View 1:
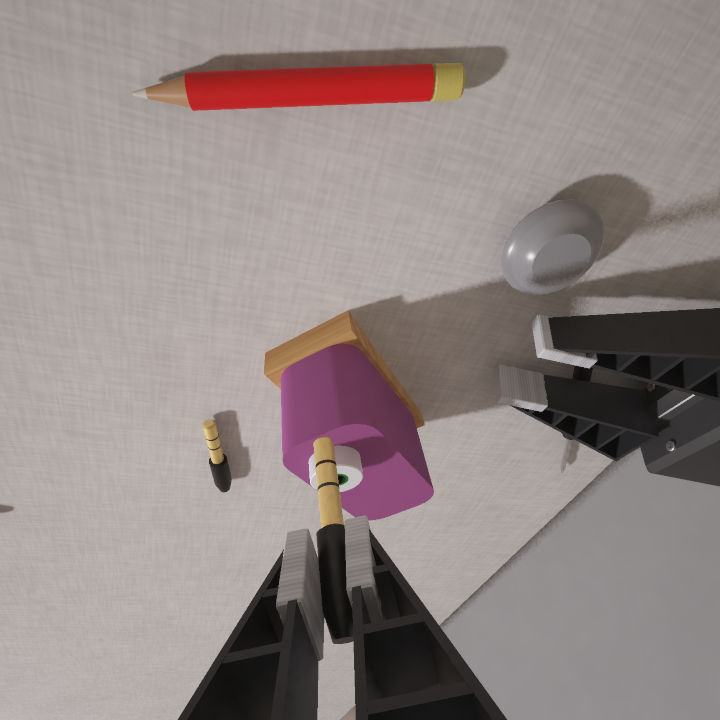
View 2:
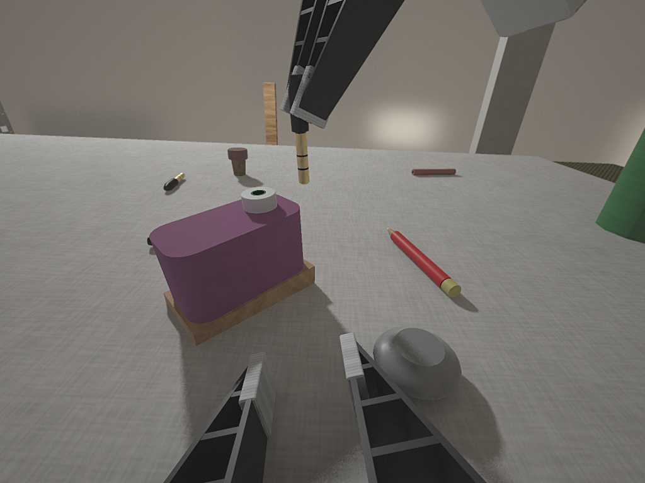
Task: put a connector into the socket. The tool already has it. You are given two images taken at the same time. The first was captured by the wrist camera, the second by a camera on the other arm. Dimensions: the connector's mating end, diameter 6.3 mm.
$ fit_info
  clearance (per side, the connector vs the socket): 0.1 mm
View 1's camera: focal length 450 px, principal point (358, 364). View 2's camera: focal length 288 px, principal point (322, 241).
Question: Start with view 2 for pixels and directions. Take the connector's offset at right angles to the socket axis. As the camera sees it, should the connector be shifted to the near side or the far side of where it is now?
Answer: the near side
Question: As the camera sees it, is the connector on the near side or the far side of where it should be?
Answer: the far side
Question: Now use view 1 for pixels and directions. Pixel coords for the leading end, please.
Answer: (323, 440)
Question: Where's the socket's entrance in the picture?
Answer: (336, 480)
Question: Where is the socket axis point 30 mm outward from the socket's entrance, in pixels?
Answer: (346, 563)
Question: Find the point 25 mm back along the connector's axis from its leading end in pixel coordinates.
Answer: (331, 514)
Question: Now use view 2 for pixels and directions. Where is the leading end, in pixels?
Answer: (304, 183)
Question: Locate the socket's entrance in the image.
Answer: (258, 192)
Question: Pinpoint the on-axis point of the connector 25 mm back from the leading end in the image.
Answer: (301, 140)
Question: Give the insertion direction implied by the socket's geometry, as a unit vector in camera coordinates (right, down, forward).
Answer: [0.02, 0.85, 0.52]
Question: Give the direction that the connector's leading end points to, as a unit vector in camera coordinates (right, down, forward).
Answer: [0.04, 0.84, 0.54]
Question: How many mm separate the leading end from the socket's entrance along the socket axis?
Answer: 1.1 mm
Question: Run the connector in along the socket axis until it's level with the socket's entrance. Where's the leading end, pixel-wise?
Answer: (304, 185)
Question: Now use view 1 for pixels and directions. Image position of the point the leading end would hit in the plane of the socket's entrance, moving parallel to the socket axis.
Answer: (322, 437)
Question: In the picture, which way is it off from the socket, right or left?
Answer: left
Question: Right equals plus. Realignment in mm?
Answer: 3.2 mm
